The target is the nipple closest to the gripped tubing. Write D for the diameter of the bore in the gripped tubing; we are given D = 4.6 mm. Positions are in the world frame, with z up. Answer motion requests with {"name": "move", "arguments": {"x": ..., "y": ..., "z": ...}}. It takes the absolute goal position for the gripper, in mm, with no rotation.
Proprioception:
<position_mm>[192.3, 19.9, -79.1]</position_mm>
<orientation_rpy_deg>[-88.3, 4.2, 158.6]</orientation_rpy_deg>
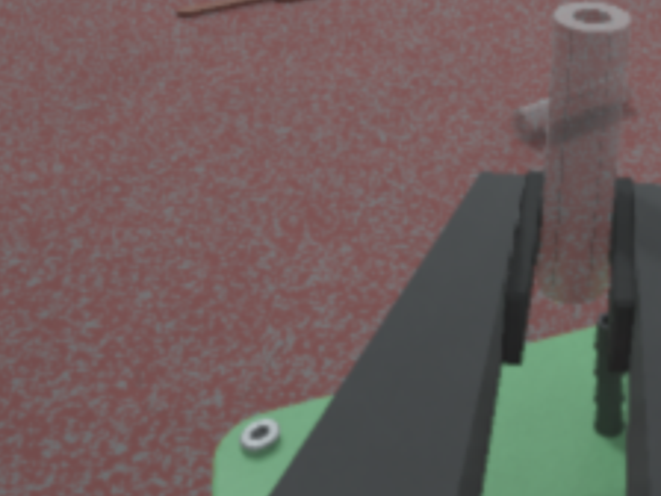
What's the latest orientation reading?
[-88.3, 4.2, 158.6]
